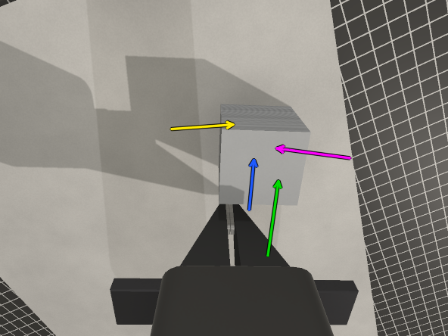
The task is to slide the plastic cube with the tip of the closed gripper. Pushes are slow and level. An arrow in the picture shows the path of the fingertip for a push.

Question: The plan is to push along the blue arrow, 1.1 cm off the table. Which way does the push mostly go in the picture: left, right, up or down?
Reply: up

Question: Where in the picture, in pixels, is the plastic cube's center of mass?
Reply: [257, 152]

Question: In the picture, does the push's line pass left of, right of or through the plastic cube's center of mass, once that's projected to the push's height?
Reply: Through it

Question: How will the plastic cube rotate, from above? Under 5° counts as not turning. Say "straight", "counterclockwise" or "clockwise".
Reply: straight
